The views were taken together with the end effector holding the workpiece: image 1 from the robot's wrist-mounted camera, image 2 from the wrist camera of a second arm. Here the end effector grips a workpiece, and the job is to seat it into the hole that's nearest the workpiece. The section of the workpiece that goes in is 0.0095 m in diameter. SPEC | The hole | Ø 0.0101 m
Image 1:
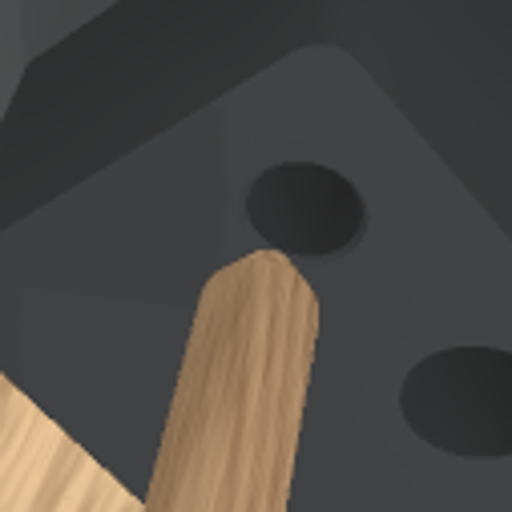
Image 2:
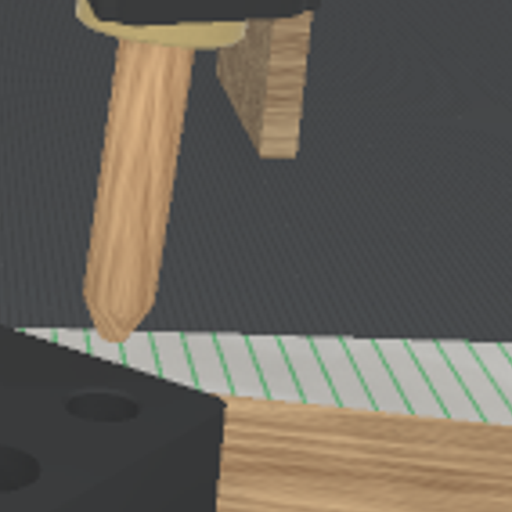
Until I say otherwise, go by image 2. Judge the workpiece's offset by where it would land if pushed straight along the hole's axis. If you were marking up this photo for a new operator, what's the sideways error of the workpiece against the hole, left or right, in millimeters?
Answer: Right, 0.7 mm
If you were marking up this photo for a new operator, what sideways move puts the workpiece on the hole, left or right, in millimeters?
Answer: Left, 0.7 mm
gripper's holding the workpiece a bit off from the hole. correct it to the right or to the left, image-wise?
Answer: to the left
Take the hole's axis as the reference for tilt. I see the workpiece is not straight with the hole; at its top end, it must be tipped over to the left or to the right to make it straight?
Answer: It must be tipped to the left.
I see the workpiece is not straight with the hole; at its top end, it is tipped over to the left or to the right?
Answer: It is tipped to the right.
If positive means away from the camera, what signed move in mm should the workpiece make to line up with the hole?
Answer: -1.9 mm
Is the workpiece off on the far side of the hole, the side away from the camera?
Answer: Yes
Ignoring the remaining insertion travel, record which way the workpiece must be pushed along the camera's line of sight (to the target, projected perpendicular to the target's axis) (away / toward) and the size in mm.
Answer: Toward, 1.9 mm
